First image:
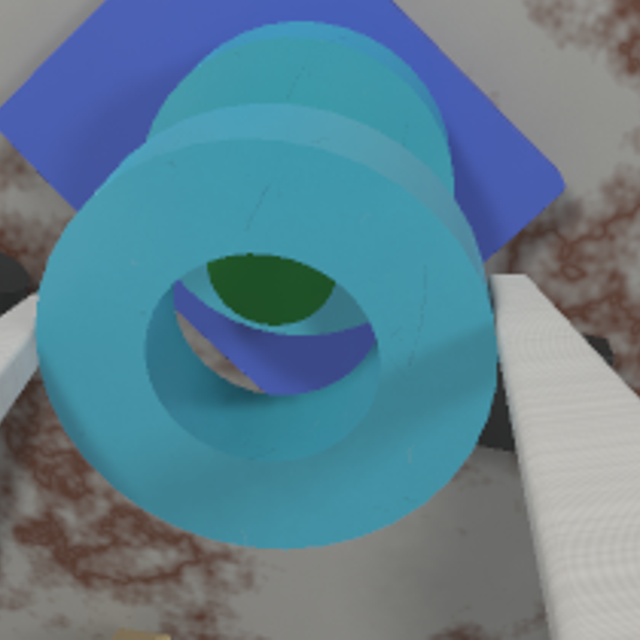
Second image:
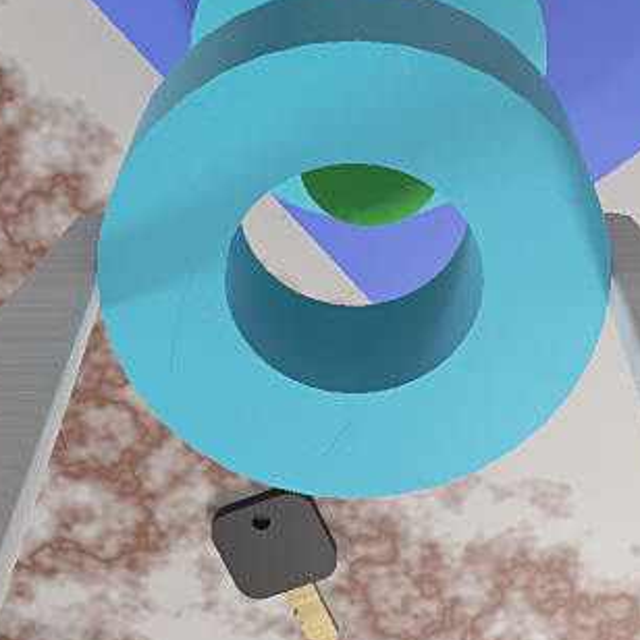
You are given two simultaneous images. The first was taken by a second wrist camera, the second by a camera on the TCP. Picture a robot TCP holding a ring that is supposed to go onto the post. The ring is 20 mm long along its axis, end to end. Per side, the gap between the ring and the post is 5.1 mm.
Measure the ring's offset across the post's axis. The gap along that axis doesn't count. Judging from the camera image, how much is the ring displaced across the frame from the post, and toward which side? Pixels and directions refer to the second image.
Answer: 2.4 mm toward the left
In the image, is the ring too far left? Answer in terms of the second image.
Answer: Yes
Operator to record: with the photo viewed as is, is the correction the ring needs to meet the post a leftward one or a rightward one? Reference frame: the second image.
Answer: Rightward
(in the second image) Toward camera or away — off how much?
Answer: 0.6 mm toward the camera.
